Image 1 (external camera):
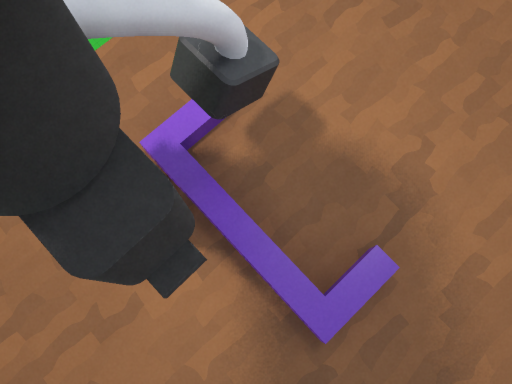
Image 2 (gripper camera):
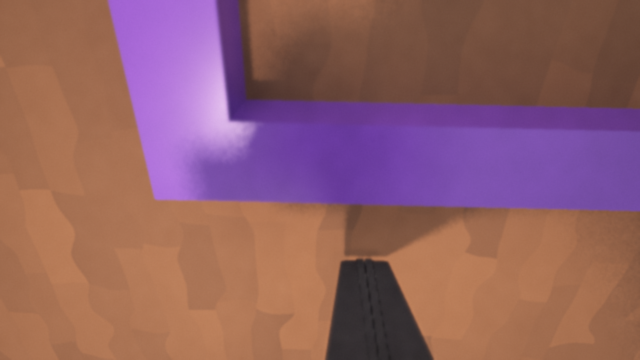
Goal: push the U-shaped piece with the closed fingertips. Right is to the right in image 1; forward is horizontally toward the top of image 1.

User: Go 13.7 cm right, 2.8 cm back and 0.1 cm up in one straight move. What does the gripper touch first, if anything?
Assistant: The U-shaped piece
